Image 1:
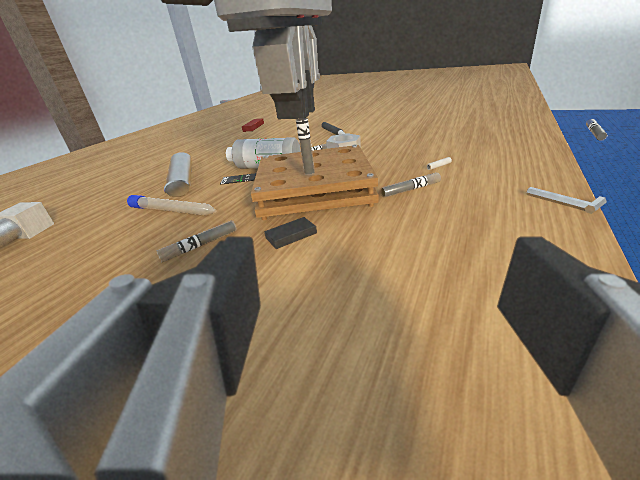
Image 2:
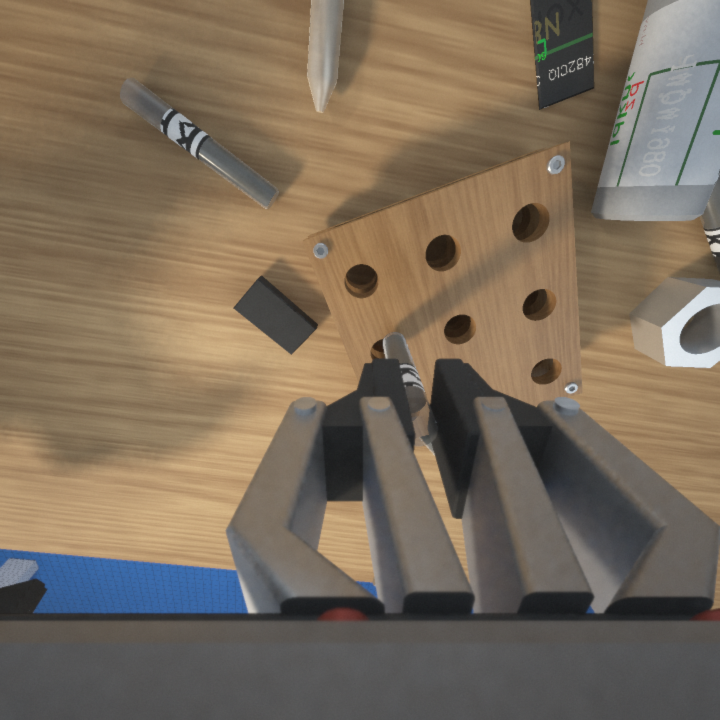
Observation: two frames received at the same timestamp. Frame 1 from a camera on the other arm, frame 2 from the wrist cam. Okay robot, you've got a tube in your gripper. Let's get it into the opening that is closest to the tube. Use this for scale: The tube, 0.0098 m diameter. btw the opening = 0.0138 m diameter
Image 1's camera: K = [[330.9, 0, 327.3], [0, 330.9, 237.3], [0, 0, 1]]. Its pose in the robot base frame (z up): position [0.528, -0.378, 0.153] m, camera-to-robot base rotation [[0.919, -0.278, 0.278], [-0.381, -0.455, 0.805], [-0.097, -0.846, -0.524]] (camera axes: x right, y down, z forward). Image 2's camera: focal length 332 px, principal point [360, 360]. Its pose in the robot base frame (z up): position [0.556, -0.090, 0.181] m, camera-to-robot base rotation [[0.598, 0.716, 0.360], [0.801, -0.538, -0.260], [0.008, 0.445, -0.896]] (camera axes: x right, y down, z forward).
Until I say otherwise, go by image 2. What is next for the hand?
Move the tube 4.5 mm to the left and 5.7 mm further from the camera. Then slide it straight in.
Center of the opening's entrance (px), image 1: [316, 178]
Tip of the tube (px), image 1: [309, 173]
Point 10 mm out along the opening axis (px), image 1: [314, 167]
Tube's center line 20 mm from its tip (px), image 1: [306, 151]
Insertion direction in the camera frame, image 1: [0.10, 0.85, 0.52]
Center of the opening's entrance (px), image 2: [385, 352]
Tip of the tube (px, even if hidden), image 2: [394, 341]
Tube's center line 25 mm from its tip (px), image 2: [401, 368]
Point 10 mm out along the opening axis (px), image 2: [387, 362]
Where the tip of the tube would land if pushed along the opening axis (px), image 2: [393, 339]
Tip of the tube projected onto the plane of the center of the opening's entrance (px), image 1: [310, 176]

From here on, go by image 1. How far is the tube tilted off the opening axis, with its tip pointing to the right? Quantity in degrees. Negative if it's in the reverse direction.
1

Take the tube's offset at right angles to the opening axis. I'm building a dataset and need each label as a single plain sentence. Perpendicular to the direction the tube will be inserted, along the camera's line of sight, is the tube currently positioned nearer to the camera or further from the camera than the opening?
It is positioned further from the camera.

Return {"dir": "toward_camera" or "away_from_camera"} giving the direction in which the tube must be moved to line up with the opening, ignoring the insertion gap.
{"dir": "toward_camera"}
